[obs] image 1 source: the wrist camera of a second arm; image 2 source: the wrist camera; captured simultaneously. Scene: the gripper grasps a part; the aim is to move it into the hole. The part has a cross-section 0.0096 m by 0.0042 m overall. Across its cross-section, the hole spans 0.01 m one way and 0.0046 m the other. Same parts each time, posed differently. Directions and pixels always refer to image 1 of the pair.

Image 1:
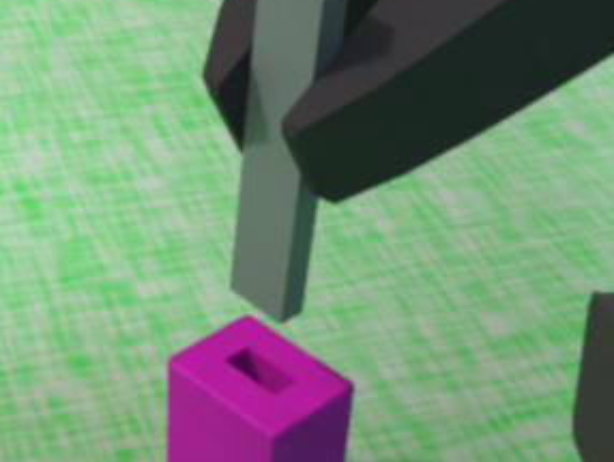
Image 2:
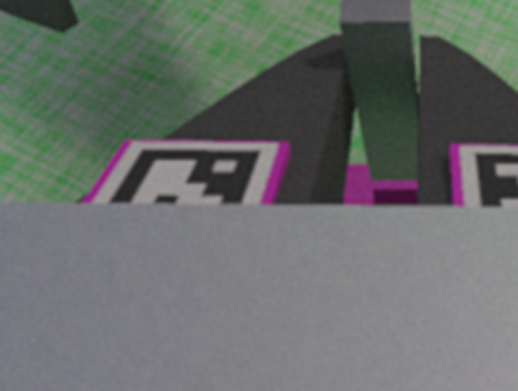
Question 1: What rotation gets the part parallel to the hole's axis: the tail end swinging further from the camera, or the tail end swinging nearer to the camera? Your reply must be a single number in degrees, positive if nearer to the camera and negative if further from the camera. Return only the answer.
-2
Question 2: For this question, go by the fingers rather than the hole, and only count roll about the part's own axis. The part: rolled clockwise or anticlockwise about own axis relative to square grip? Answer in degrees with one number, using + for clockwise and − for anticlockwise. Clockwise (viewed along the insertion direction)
0
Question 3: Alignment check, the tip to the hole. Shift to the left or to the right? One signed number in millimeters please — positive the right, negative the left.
0
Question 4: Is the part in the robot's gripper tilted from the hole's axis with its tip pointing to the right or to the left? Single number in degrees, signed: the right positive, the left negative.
-2
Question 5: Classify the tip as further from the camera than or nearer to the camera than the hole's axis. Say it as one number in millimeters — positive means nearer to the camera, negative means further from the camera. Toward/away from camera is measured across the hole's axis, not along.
0
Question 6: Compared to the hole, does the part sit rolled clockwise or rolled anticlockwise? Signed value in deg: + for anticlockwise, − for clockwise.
0
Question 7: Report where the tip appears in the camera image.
[265, 300]

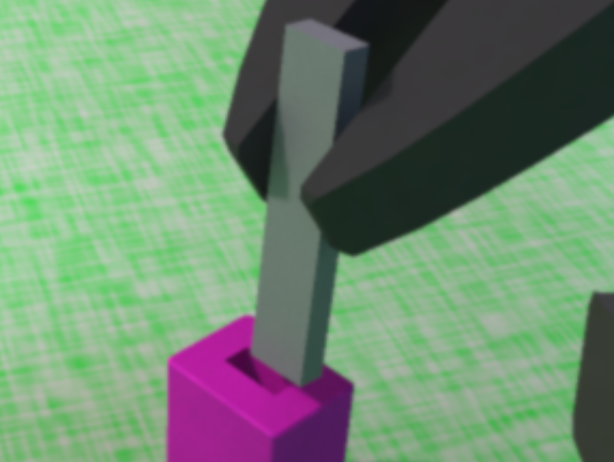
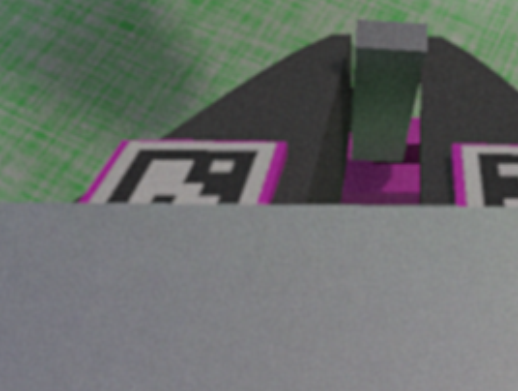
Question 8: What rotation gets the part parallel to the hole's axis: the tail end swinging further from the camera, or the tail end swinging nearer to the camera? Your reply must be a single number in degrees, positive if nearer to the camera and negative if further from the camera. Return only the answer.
6
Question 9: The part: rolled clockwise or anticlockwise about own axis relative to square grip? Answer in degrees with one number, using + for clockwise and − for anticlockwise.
0
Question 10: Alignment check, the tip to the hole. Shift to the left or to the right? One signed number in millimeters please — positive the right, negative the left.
-3
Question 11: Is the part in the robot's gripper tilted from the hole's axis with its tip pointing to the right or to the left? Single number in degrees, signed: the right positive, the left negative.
-2
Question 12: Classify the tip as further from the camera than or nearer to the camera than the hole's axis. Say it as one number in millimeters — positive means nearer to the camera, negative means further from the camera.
2
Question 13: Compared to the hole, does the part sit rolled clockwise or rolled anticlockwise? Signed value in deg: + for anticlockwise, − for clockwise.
-2
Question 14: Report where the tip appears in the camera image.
[285, 365]

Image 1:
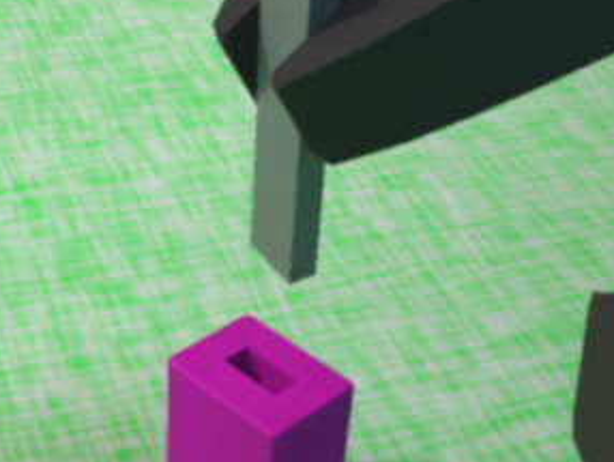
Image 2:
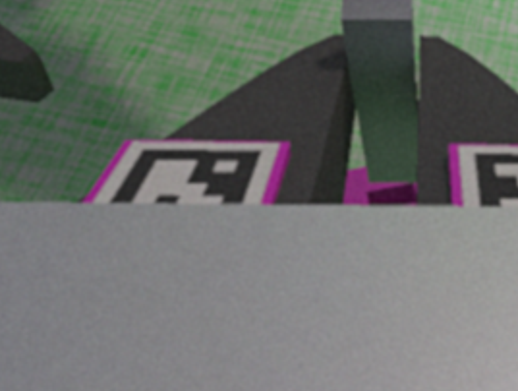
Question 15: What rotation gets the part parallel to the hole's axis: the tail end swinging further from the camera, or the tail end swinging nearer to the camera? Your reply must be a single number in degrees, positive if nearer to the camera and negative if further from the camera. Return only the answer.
-4
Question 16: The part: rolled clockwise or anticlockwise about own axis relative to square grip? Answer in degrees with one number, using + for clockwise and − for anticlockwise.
0
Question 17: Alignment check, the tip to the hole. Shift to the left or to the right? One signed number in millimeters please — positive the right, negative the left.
-2
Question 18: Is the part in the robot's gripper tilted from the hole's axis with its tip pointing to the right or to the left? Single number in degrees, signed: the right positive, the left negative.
1
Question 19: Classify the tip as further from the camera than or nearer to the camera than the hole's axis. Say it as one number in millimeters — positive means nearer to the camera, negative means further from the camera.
-2
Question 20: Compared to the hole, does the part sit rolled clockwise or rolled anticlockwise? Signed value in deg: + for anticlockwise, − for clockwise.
-13
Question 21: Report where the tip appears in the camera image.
[282, 259]
